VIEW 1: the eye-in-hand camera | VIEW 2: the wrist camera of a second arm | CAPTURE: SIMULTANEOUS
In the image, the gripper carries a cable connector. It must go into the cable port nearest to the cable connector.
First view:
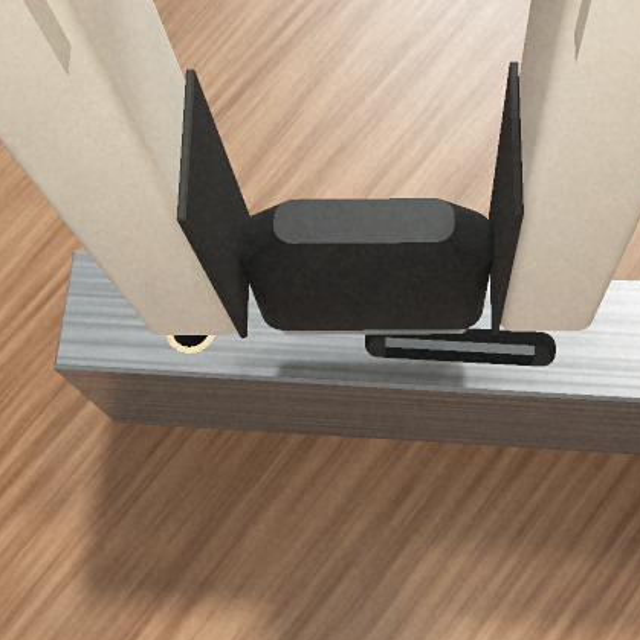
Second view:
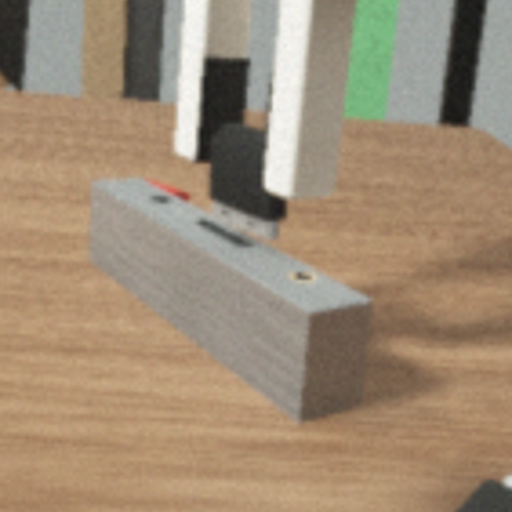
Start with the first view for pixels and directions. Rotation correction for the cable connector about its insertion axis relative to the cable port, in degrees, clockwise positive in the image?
+4

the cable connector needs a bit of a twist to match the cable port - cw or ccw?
cw

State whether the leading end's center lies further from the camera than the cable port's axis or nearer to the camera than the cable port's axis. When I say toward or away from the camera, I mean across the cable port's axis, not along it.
further

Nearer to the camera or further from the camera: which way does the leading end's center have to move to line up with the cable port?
nearer

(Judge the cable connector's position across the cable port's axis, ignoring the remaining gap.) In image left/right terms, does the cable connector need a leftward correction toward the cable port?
No

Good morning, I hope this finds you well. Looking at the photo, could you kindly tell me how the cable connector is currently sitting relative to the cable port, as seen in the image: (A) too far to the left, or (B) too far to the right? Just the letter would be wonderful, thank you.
A
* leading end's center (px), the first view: [373, 318]
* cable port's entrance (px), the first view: [459, 344]
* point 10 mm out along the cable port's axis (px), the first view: [462, 323]
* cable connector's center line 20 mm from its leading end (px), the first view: [368, 266]
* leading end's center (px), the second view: [244, 226]
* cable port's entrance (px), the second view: [223, 233]
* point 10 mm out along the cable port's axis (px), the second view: [225, 206]
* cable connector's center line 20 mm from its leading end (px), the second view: [248, 169]
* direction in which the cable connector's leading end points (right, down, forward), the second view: [-0.07, 0.97, 0.25]
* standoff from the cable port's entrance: 7.1 mm
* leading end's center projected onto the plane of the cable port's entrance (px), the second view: [243, 246]
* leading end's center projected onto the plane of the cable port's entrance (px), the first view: [375, 334]
